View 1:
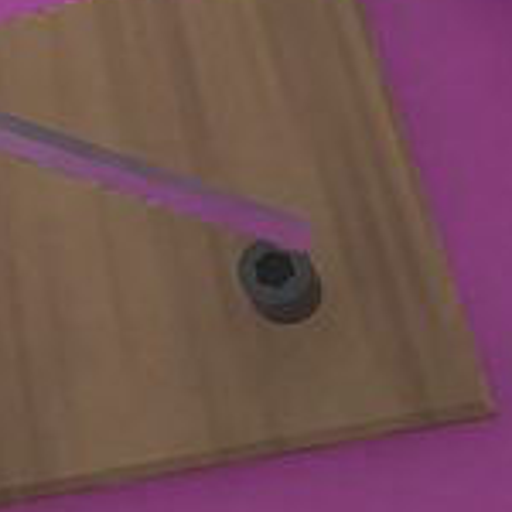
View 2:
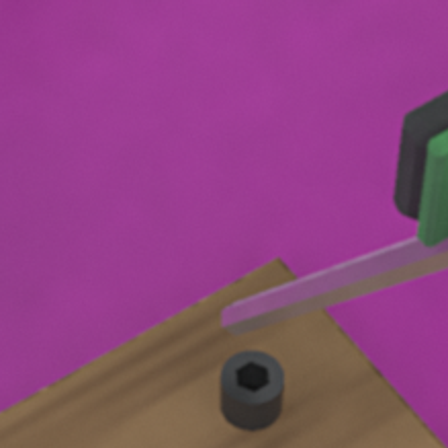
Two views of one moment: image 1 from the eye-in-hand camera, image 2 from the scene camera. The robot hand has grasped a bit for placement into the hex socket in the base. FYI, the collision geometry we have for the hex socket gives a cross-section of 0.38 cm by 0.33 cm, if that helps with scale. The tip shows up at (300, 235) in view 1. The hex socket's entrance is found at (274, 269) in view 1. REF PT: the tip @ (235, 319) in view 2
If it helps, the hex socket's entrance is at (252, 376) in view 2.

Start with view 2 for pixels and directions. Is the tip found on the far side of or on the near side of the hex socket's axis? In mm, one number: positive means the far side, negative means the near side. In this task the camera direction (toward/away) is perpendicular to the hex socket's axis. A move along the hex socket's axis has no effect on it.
2.8
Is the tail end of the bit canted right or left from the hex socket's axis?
Right
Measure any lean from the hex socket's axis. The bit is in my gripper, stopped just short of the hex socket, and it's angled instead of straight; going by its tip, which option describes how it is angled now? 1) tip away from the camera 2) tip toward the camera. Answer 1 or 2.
1
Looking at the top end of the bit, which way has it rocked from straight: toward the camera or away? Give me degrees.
Toward the camera, 28°
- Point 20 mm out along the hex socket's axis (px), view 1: (220, 170)
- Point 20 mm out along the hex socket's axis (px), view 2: (259, 254)
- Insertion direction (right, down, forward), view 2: [-0.08, 0.48, 0.87]
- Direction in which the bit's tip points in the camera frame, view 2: [-0.37, -0.01, 0.93]
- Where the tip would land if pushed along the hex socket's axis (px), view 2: (233, 352)
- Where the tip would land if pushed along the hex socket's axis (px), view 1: (313, 262)
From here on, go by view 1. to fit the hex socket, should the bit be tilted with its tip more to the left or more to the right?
left
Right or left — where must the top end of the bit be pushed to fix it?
It must be pushed to the right.
